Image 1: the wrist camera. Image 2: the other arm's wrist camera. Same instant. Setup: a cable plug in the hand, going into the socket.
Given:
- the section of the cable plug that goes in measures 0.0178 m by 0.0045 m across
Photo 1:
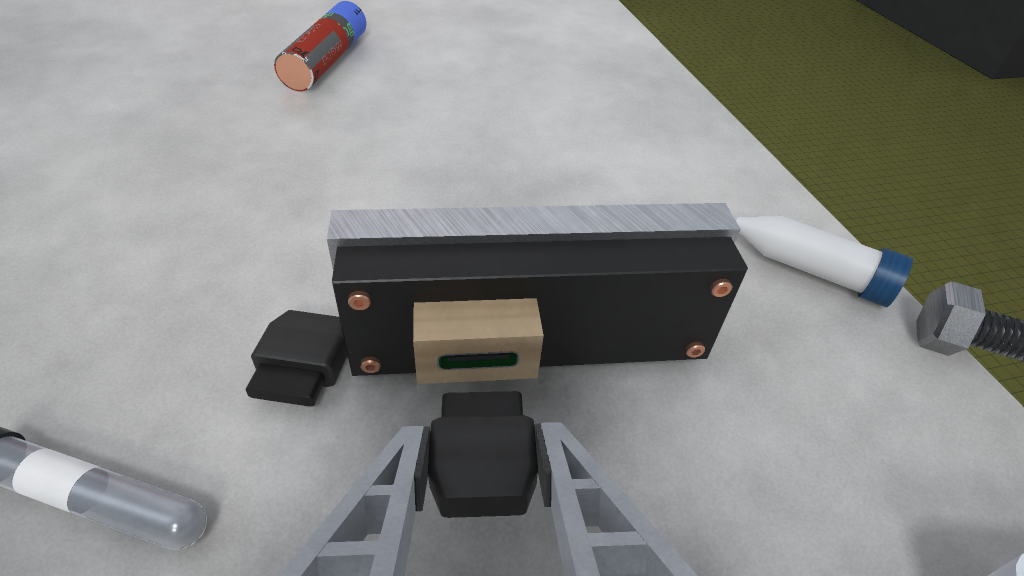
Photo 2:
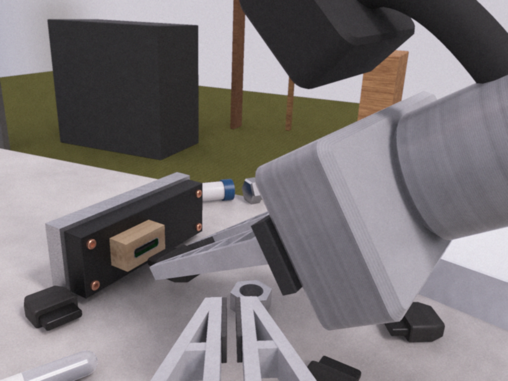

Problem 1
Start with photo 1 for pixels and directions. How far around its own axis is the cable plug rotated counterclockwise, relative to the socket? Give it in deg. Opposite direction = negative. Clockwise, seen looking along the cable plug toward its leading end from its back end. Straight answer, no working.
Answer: +1.6
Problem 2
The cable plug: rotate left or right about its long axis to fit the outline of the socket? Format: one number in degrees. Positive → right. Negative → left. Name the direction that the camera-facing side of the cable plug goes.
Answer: +1.6
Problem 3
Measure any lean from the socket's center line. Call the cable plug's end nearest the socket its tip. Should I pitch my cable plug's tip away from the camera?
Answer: No.
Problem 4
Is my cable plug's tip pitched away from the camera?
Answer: Yes.
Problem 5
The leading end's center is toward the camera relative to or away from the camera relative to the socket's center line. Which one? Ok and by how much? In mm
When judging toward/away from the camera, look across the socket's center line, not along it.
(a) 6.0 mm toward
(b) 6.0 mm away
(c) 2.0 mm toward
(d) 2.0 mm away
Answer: d
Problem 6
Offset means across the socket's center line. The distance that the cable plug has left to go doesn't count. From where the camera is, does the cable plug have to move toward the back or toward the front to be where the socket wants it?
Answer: front
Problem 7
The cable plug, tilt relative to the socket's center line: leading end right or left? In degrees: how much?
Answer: Right, 3.2°
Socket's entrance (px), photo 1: (478, 360)
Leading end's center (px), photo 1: (482, 397)
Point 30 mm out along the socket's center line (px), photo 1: (488, 480)
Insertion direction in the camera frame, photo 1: [-0.10, -0.70, 0.70]
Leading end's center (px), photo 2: (159, 255)
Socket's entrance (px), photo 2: (146, 247)
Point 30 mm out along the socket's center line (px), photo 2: (190, 263)
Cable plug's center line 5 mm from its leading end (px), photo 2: (166, 257)
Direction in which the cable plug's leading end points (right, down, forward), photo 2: [-0.82, -0.20, 0.53]
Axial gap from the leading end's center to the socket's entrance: 8.9 mm
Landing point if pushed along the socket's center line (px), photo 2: (147, 250)
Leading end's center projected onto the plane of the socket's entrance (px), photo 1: (479, 366)
